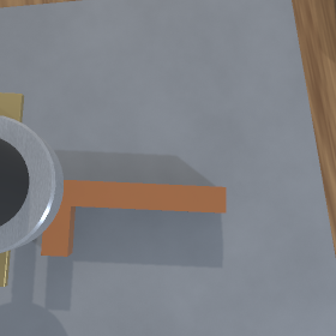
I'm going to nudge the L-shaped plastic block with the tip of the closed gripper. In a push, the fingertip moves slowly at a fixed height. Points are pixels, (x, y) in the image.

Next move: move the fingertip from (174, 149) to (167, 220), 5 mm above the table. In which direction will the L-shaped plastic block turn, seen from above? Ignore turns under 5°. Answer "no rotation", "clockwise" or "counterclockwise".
clockwise
